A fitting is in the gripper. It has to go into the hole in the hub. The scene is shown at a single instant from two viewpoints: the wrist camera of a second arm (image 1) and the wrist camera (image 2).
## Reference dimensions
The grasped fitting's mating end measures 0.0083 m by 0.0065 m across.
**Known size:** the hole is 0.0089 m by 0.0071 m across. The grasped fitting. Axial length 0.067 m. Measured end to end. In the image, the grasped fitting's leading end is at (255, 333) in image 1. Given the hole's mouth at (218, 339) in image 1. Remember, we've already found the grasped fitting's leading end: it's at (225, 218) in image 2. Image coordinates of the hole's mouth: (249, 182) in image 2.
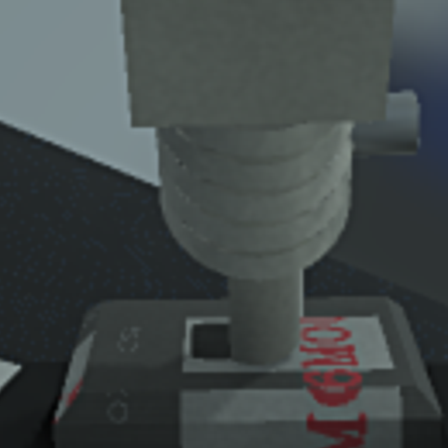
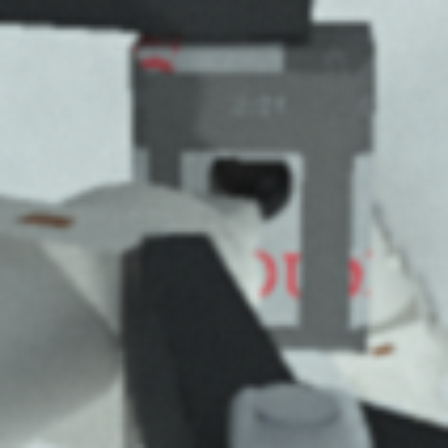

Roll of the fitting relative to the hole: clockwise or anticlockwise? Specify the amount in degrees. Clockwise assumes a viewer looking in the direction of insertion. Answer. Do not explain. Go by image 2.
1° anticlockwise

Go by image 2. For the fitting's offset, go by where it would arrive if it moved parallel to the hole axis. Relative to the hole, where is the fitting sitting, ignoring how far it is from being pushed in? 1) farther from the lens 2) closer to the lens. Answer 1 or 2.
1

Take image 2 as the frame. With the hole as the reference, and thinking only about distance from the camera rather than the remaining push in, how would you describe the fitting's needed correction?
Closer to the camera

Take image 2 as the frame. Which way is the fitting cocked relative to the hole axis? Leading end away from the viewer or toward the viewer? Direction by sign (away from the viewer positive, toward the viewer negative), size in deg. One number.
-3

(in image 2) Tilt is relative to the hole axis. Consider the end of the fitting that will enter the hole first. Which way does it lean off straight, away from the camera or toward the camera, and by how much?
Toward the camera, 3°
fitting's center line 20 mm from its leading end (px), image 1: (254, 154)
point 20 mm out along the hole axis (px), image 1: (214, 128)
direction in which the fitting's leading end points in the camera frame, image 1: [-0.01, 0.76, 0.65]
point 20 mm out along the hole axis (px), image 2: (241, 242)
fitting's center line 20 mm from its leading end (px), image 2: (132, 272)
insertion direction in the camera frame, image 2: [0.24, -0.21, 0.95]
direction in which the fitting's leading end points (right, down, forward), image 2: [0.58, -0.18, 0.80]
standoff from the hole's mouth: 1.6 mm
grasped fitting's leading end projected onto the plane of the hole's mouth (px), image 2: (226, 213)
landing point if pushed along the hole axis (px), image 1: (256, 349)
